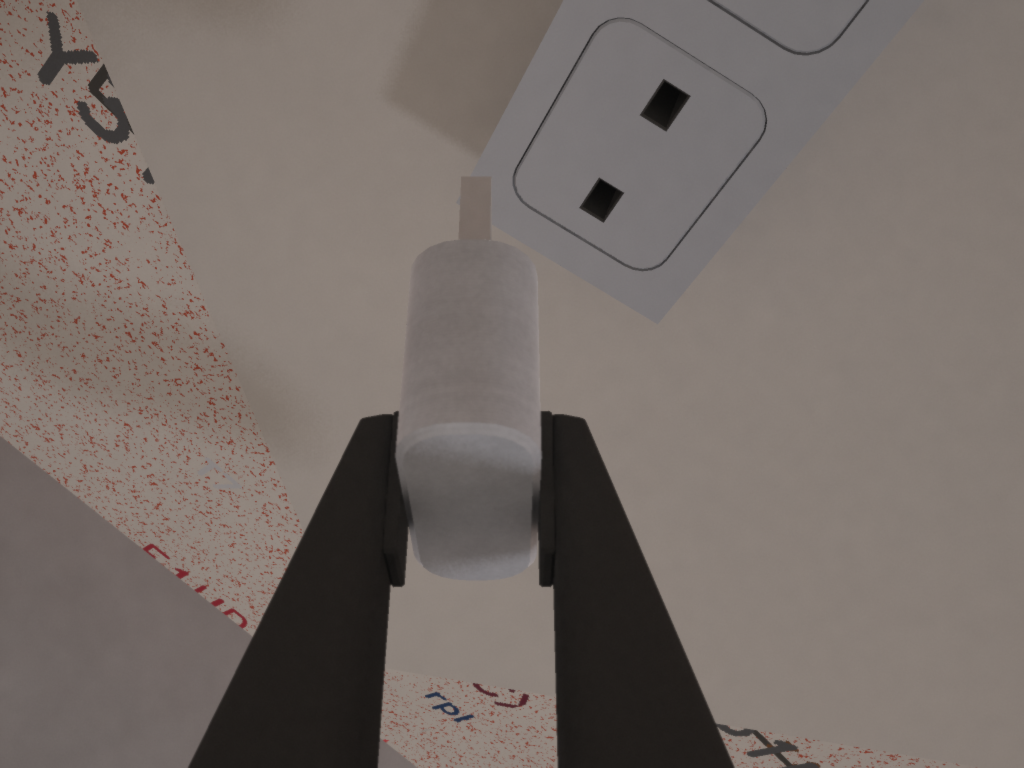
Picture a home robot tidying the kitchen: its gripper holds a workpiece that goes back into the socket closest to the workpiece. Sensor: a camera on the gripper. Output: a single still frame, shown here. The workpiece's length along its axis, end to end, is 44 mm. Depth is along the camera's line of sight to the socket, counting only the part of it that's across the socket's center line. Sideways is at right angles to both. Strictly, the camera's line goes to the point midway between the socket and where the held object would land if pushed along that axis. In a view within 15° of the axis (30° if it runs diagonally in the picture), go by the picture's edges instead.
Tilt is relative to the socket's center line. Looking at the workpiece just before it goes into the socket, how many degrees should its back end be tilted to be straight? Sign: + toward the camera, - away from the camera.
+7°
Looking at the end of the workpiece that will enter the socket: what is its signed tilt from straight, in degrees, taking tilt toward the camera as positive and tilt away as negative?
7°
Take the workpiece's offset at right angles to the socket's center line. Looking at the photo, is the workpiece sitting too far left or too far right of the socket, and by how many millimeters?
Too far left, 14.9 mm
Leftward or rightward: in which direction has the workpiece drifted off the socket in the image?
Leftward
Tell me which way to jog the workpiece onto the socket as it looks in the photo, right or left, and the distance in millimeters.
Right, 14.9 millimeters
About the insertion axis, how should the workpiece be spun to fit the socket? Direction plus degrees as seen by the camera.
CW 24°
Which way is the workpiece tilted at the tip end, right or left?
Left
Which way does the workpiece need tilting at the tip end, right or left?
Right
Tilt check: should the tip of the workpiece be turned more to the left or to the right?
right
